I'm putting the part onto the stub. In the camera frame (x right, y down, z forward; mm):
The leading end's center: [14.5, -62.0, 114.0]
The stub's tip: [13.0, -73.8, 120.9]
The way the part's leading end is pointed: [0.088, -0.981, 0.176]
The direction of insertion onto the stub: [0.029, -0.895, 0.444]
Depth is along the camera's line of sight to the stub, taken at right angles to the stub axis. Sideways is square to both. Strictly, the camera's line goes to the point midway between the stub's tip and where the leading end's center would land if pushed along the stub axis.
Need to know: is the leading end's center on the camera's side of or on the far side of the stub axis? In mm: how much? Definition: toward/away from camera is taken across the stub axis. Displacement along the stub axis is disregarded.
0.7 mm to the camera's side
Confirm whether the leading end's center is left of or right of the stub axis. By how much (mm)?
1.9 mm right
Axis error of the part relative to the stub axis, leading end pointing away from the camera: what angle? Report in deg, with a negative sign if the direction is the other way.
-16
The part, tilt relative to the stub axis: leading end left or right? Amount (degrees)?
6° right
